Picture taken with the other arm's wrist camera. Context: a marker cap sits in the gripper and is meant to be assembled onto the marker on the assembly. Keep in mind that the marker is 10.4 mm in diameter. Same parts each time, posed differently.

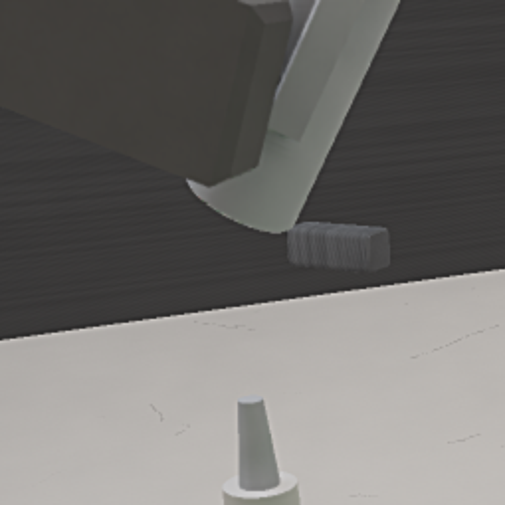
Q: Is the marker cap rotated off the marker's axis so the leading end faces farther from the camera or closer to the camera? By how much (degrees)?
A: 14 degrees farther

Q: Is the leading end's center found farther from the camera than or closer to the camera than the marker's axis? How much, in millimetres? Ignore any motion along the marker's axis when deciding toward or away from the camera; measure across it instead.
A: 1 mm closer
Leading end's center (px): [239, 201]
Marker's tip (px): [250, 399]
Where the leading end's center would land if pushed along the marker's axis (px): [261, 399]

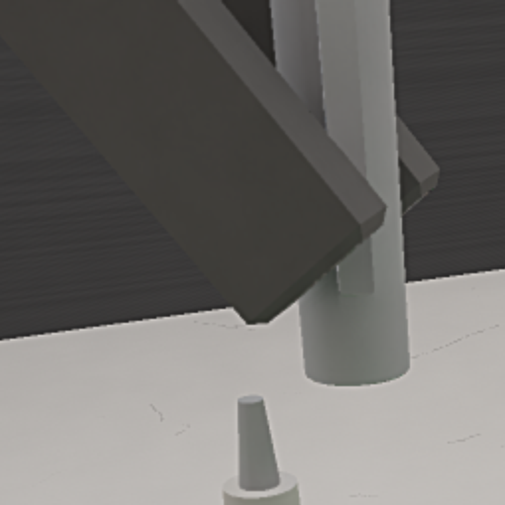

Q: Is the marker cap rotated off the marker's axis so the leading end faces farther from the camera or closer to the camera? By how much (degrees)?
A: 0 degrees

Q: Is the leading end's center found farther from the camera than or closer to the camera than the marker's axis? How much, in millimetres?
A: 5 mm farther
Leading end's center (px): [357, 371]
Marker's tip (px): [250, 399]
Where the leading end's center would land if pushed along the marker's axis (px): [358, 379]

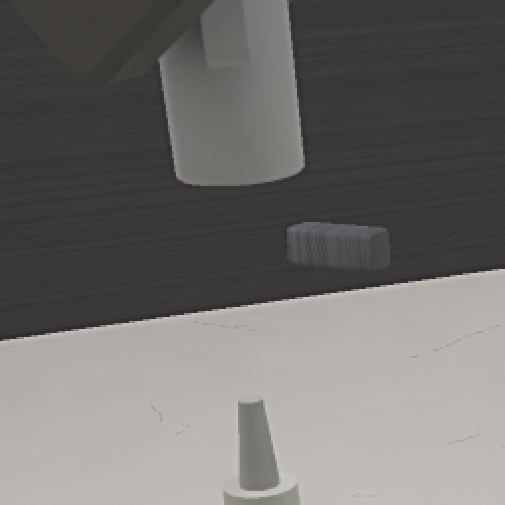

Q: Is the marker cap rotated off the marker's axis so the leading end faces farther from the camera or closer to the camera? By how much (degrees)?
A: 3 degrees farther

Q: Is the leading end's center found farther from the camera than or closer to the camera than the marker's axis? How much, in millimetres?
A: 14 mm closer
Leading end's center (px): [241, 172]
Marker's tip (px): [250, 399]
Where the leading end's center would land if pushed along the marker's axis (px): [269, 434]

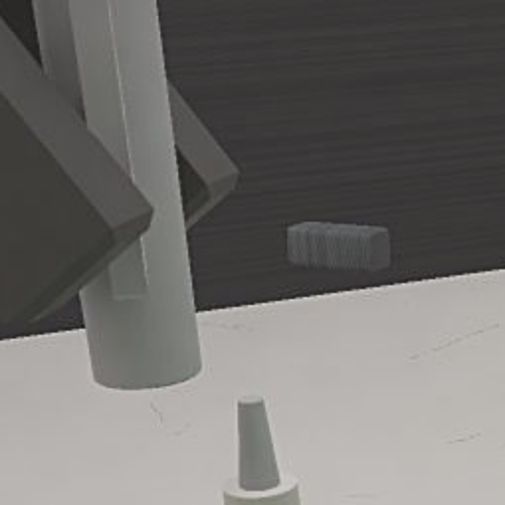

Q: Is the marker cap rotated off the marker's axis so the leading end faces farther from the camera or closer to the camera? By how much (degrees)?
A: 0 degrees

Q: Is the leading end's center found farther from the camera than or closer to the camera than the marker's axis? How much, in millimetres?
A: 6 mm farther
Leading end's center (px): [148, 374]
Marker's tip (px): [250, 399]
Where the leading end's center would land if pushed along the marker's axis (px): [151, 393]

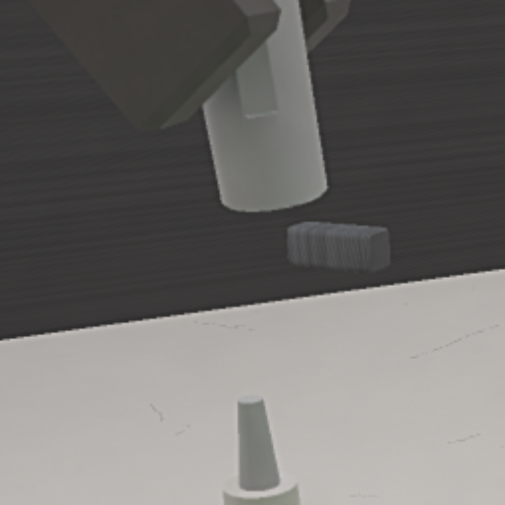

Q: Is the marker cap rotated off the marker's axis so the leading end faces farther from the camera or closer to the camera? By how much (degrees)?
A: 6 degrees farther

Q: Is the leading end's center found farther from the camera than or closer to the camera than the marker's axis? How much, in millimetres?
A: 14 mm farther
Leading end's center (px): [275, 195]
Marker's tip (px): [250, 399]
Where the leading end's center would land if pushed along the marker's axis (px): [291, 364]

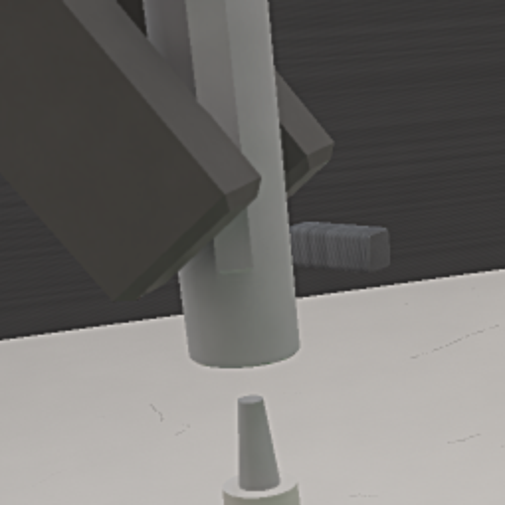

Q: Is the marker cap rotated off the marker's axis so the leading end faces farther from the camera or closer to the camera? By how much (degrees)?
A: 0 degrees

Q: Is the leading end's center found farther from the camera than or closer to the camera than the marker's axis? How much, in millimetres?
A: 0 mm
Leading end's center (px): [245, 352]
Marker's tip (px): [250, 399]
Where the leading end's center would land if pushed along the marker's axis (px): [250, 399]

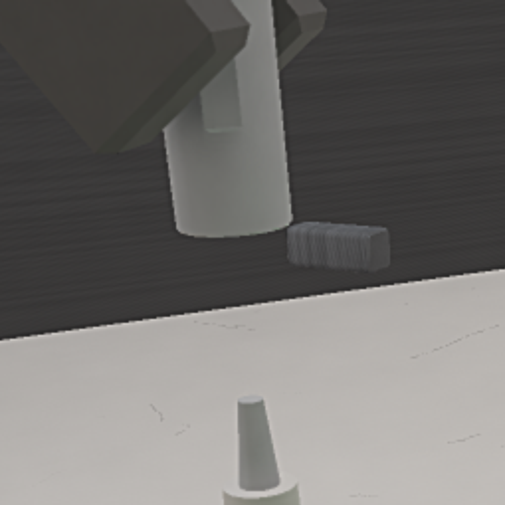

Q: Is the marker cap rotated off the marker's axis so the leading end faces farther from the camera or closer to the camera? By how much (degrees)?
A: 0 degrees

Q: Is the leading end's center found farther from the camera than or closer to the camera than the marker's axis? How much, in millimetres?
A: 0 mm
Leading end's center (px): [235, 225]
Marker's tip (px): [250, 399]
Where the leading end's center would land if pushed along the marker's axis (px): [254, 398]

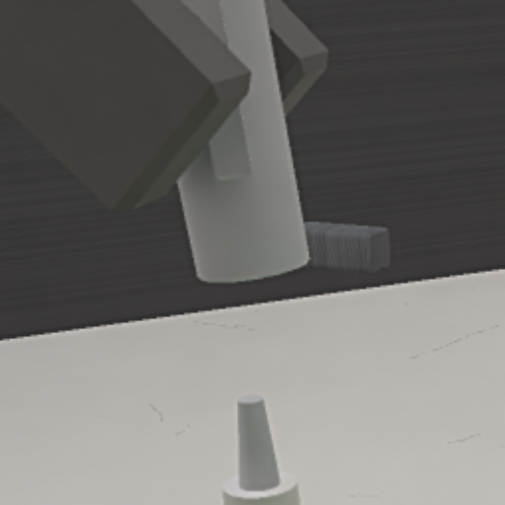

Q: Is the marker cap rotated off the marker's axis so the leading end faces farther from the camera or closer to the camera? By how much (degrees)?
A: 2 degrees closer

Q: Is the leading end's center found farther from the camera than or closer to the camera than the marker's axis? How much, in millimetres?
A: 0 mm
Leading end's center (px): [254, 269]
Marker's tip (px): [250, 399]
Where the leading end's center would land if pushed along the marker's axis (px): [267, 396]
